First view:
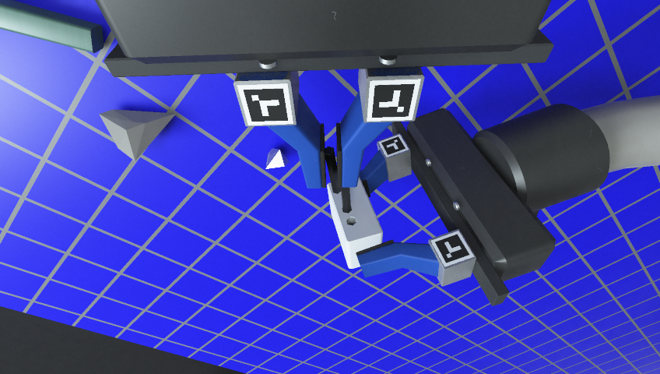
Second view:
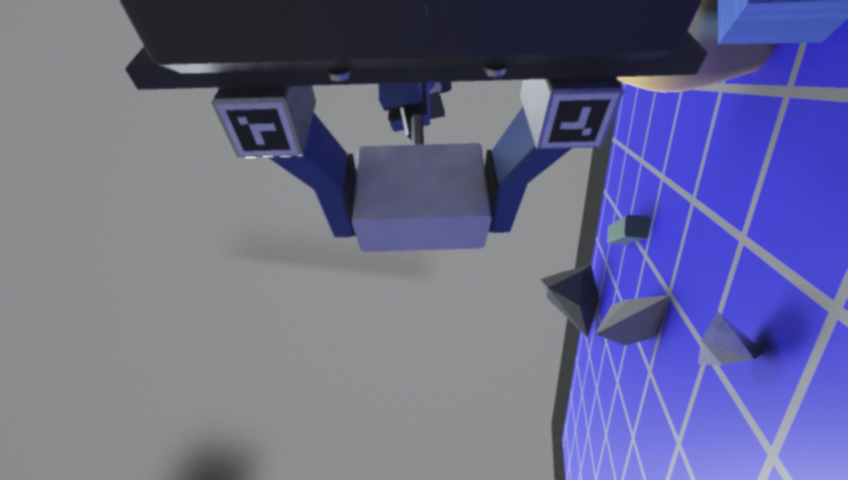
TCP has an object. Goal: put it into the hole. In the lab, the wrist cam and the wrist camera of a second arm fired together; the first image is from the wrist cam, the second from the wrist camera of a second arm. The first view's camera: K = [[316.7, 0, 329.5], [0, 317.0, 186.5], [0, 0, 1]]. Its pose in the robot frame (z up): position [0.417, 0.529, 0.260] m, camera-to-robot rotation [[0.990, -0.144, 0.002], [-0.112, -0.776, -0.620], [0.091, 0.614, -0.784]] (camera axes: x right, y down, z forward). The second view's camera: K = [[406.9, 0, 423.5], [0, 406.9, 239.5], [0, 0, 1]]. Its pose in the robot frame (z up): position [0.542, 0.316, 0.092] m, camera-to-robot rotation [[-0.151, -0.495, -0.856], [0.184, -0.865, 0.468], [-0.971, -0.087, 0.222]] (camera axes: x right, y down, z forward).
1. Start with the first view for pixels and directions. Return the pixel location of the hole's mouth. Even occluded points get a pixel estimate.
[351, 220]
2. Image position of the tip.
[336, 190]
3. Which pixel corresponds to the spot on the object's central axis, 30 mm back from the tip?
[329, 154]
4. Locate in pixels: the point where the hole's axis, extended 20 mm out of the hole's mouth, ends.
[349, 198]
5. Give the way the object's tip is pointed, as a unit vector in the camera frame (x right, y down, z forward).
[0.12, 0.50, 0.86]
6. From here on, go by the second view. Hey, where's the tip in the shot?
[412, 136]
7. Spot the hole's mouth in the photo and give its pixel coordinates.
[396, 170]
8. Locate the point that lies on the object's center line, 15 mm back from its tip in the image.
[406, 113]
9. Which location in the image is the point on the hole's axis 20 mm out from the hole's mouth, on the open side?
[396, 131]
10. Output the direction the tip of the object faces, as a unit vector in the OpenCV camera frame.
[0.17, 0.82, -0.55]
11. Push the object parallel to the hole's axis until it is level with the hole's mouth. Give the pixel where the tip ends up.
[412, 177]
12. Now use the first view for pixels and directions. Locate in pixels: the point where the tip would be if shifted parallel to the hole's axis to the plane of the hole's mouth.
[339, 214]
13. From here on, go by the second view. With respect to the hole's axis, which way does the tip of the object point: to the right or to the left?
right
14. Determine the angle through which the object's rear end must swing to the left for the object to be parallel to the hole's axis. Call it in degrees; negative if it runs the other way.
-8
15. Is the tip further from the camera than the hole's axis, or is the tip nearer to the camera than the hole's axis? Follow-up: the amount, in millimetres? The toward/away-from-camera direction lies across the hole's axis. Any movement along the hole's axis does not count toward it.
further, 4.5 mm
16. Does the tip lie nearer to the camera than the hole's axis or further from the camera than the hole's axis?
further
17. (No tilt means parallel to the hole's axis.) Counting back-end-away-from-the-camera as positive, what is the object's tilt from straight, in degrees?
4 degrees
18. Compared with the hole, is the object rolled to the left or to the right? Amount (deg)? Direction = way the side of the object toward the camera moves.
left, 6°
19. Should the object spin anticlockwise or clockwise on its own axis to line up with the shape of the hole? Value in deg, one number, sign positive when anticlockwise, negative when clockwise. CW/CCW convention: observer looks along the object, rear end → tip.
+6
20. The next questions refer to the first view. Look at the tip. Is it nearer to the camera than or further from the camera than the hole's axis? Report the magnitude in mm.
further, 4.9 mm
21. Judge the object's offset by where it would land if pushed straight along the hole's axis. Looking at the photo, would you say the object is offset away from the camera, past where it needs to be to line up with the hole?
Yes
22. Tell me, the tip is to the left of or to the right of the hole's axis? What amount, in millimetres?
left, 5.9 mm
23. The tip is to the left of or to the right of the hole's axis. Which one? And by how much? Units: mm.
left, 5.9 mm
